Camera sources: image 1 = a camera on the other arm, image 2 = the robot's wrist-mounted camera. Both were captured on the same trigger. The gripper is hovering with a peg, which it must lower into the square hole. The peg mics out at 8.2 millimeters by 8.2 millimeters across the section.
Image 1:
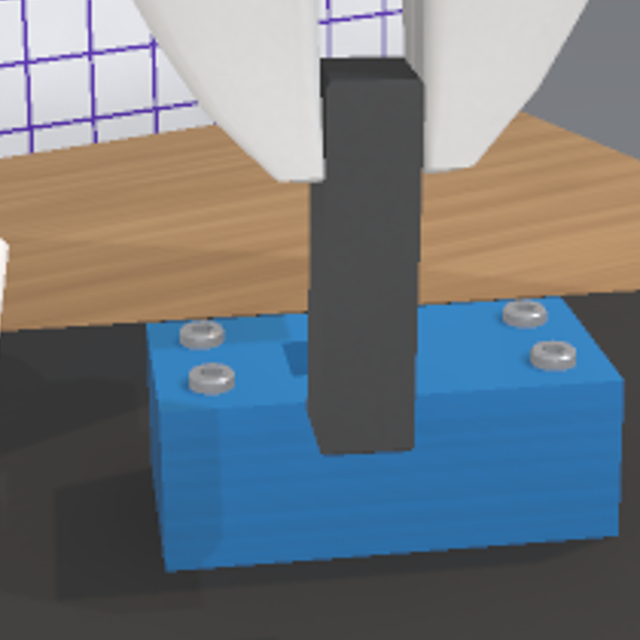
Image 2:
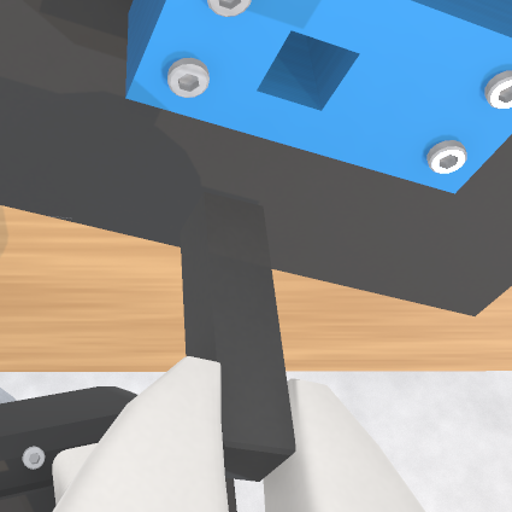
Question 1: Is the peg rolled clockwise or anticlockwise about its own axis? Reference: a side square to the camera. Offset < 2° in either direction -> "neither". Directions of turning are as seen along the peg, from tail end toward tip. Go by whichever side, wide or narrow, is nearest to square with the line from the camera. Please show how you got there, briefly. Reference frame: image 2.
Across its tip, its midline runs from [194, 210] to [246, 222]
Square to the camera, that would run from [192, 219] to [248, 214]
So it's rolled about 27° clockwise
Answer: clockwise

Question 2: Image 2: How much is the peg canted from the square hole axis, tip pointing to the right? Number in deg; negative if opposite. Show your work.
Tip at [220, 216]
30 mm back along its center line: [240, 431]
If it were straight, that would be at [236, 428]
The difference has a component of 3.1 px to the right
At about 9.45 px/mm, that's 3.1 / 9.45 = 0.3 mm
Its tail end leans asin(0.3 / 30) = 1° that way, so its tip points to the left
Answer: -1

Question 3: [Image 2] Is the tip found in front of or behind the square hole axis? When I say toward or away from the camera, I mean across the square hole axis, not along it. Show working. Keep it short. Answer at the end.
Image 2: tip at [220, 216], square hole at [307, 72]
Image 1: tip at [358, 434], square hole at [327, 356]
Let g be the gap along the axis, d the offset away from image 2's camera, and s the offset to the right in image 2
s ≈ -12.3 mm
In image 2 it looks 15.1 mm out along the axis: 0.62 g + 0.78 d + 0.09 s = 15.1
In image 1 it looks -6.9 mm out along the axis: 0.91 g - 0.31 d + 0.26 s = -6.9
Solving: g = 2.4 mm, d = 18.9 mm
Answer: behind

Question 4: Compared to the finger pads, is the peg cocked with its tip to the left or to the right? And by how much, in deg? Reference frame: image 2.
left, 3°

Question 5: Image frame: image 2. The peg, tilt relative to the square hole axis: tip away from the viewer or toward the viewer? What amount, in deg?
toward, 2°

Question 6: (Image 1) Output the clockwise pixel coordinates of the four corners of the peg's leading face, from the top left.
[312, 417], [391, 413], [407, 451], [324, 455]

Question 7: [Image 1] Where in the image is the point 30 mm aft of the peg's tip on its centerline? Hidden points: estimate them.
[366, 111]

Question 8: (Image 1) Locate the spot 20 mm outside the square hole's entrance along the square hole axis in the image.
[325, 168]

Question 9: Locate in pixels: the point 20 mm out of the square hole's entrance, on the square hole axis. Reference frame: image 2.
[333, 205]

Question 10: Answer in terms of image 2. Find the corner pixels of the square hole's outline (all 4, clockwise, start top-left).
[291, 30], [360, 53], [321, 110], [256, 90]

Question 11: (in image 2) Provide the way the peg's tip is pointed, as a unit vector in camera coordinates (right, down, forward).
[-0.03, -0.80, 0.60]

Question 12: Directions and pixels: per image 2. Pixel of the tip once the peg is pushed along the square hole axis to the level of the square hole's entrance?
[219, 203]

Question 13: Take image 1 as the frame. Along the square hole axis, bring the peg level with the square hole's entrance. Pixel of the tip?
[359, 458]
